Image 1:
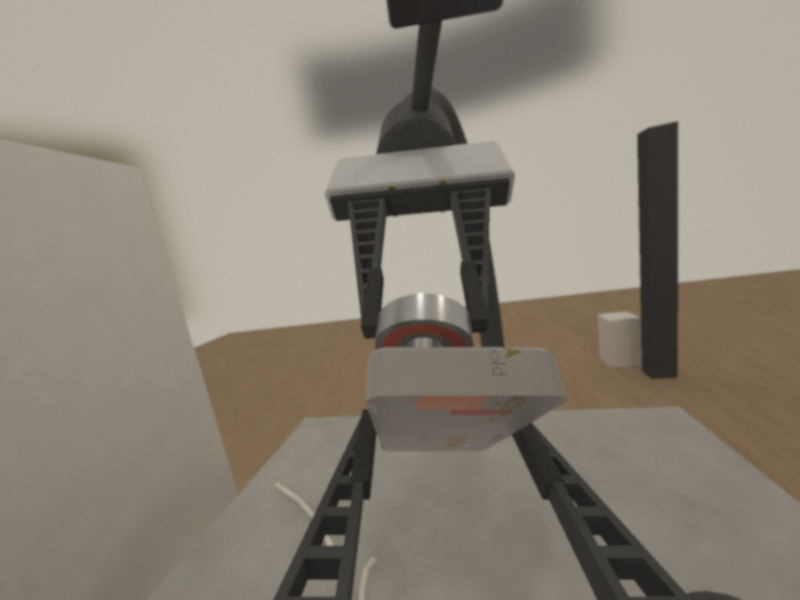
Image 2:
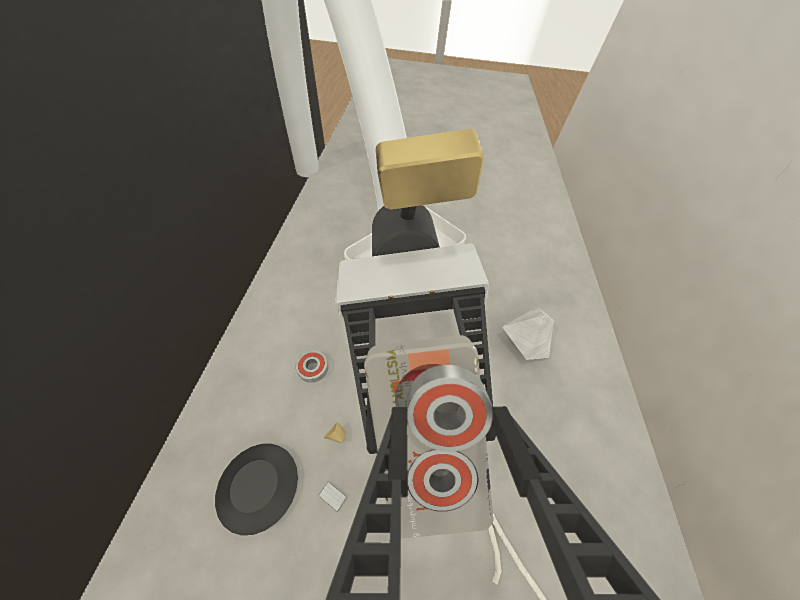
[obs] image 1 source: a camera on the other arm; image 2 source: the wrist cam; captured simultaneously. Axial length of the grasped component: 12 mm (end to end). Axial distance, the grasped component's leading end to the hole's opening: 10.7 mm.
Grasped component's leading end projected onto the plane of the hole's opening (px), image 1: [424, 373]
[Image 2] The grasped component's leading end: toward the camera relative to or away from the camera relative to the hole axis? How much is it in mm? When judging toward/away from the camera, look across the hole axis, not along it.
Toward, 3.4 mm
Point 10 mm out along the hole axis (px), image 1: [439, 353]
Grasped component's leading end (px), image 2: [446, 400]
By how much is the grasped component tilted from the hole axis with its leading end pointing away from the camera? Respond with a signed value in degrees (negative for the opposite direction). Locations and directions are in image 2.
-5.0
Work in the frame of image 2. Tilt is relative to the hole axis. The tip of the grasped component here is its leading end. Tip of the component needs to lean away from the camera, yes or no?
Yes
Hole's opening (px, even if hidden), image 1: [441, 376]
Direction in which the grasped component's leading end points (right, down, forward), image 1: [-0.05, 0.77, -0.63]
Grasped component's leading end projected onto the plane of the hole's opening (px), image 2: [444, 390]
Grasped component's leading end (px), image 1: [423, 347]
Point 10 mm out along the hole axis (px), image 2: [434, 409]
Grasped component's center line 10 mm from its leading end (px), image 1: [423, 327]
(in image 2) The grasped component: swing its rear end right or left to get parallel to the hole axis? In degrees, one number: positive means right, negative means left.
3.2
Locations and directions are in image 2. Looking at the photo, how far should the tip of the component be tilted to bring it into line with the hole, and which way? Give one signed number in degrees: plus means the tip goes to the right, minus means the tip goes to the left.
-3.2°
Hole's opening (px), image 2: [432, 399]
